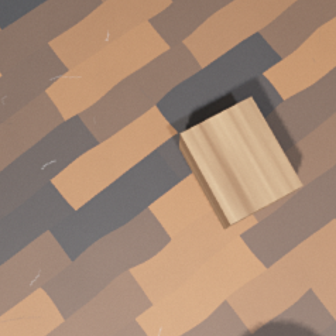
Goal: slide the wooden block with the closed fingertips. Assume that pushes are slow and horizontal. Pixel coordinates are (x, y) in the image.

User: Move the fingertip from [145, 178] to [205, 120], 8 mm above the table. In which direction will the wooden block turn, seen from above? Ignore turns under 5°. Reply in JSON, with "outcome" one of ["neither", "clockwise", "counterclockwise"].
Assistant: {"outcome": "clockwise"}
